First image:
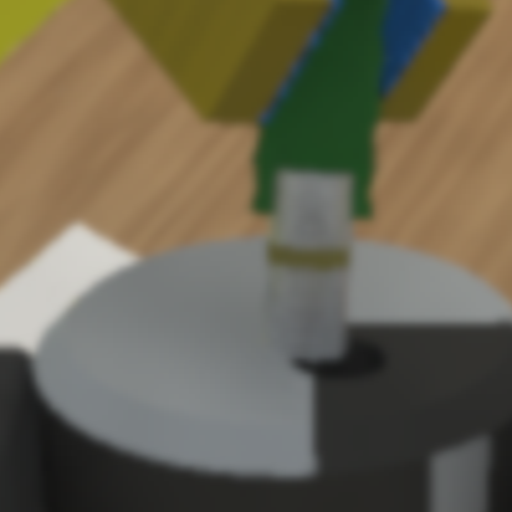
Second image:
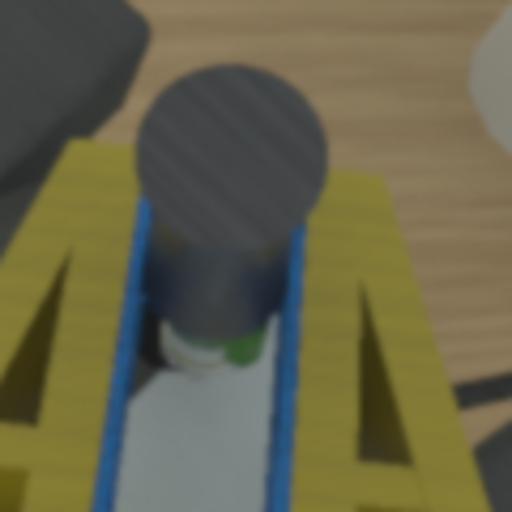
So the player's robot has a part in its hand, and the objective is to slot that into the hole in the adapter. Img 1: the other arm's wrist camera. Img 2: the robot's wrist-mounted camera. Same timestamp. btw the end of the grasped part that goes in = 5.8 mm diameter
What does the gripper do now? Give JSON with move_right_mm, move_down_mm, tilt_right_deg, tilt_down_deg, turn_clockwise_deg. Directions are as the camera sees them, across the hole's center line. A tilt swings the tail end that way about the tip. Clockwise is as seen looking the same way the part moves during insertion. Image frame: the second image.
{"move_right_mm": -2.3, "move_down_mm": -1.2, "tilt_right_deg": 12, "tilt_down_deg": -8, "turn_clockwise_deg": 0}
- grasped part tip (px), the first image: (303, 351)
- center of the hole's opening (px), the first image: (339, 357)
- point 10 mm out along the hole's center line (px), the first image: (340, 222)
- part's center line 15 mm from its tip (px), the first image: (316, 132)
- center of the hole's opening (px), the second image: (170, 323)
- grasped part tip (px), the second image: (205, 340)
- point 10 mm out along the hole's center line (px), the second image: (204, 276)
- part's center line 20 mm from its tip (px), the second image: (213, 281)
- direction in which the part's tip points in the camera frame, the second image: [-0.10, 0.17, 0.98]
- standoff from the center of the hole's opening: 0.8 mm
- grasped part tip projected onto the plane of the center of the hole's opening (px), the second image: (202, 343)
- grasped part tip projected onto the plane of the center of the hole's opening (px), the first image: (303, 361)

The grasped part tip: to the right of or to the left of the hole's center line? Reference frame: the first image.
left
